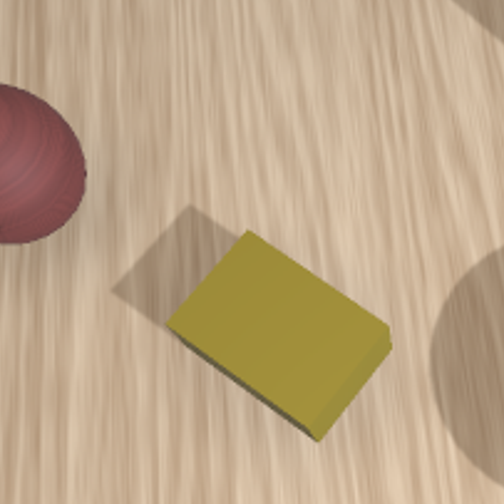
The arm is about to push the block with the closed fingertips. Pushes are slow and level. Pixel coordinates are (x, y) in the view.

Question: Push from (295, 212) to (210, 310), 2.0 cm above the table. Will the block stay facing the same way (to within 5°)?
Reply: No.
